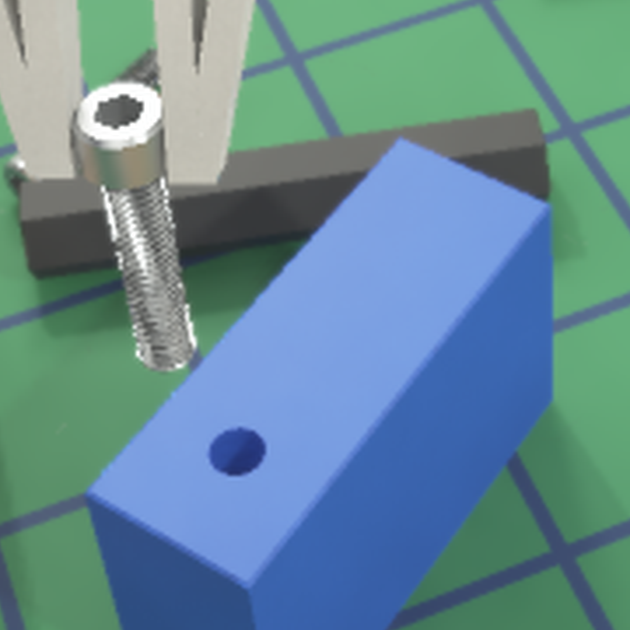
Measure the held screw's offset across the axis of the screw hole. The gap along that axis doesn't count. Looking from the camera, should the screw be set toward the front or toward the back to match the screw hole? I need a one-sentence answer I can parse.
It should be set toward the back.
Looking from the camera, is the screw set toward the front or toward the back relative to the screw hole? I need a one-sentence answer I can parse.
It is set toward the front.
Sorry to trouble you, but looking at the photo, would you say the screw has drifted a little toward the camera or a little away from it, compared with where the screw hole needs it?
toward
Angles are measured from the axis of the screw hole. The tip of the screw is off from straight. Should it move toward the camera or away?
away
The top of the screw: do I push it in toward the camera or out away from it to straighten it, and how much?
In toward the camera, 5 degrees
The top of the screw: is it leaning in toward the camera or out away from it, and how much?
Out away from the camera, 5 degrees
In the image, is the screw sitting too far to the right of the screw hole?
No
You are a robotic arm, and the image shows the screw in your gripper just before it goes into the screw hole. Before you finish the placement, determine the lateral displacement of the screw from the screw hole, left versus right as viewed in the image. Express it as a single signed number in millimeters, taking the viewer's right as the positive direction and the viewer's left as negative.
-5.5 mm
